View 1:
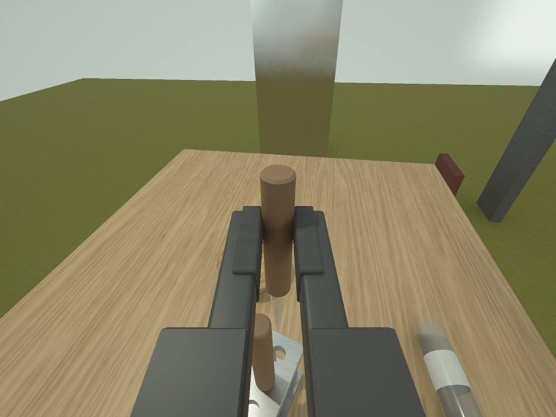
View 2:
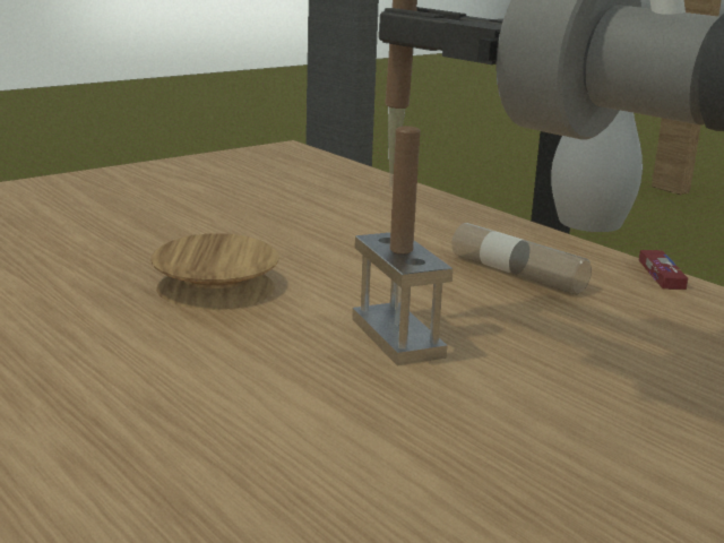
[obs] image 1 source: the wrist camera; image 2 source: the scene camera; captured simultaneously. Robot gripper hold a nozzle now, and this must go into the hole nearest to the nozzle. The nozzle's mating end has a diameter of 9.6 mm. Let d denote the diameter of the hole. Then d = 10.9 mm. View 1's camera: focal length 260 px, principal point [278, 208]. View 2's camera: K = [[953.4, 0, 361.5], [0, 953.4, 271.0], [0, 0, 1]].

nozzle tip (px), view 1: [277, 330]
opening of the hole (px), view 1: [277, 353]
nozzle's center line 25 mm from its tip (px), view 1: [277, 308]
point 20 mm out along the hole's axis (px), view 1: [277, 339]
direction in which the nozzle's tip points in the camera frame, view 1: [0.00, 0.78, 0.62]
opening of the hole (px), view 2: [388, 240]
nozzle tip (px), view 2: [390, 186]
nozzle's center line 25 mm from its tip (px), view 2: [394, 143]
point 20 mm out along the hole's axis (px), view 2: [389, 207]
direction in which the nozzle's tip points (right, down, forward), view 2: [-0.06, 0.93, 0.35]
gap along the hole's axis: 31.6 mm
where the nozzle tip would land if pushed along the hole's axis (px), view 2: [388, 240]
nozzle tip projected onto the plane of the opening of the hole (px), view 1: [278, 353]
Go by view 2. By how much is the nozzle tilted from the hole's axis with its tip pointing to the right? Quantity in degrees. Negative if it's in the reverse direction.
-1.5
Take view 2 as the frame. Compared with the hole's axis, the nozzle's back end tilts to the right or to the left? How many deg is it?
1.5° right
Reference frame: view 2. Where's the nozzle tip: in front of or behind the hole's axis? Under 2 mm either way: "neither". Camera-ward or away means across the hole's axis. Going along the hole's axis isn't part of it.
neither
